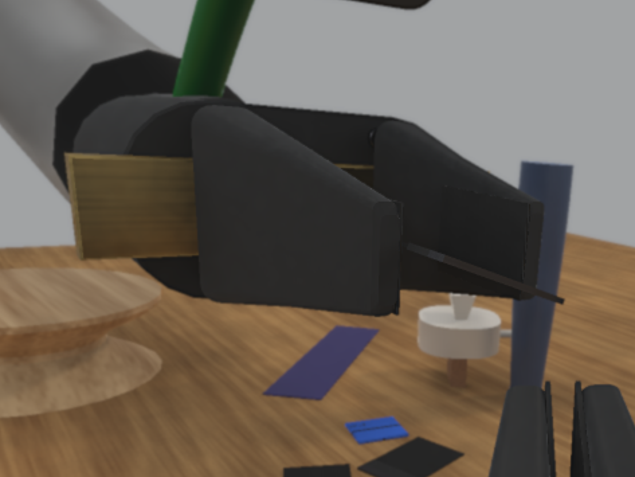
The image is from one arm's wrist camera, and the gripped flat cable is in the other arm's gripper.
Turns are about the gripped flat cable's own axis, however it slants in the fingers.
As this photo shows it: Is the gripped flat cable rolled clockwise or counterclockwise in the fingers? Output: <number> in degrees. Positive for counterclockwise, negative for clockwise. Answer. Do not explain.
-19
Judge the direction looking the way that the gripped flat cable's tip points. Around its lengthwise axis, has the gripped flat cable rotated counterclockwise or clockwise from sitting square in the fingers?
Counterclockwise
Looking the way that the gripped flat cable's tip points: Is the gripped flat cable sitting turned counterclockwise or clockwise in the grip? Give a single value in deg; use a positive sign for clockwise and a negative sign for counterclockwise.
-19
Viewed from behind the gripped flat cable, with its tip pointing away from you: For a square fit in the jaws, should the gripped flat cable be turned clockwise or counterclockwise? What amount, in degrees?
19° clockwise
